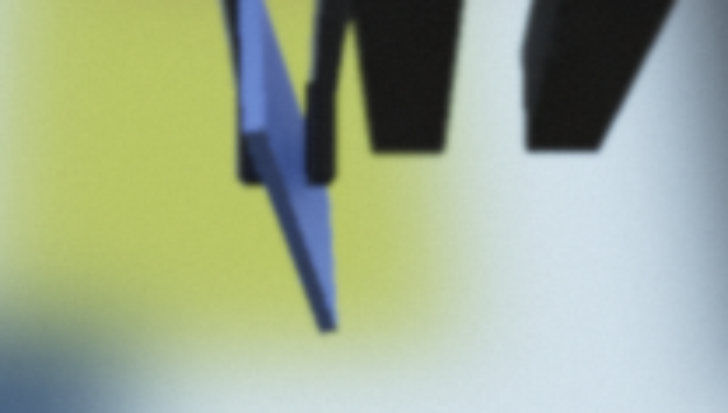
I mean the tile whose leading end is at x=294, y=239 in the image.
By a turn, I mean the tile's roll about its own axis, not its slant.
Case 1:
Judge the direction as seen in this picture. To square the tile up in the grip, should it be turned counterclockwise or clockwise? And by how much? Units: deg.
17 degrees clockwise
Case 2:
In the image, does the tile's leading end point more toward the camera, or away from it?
toward
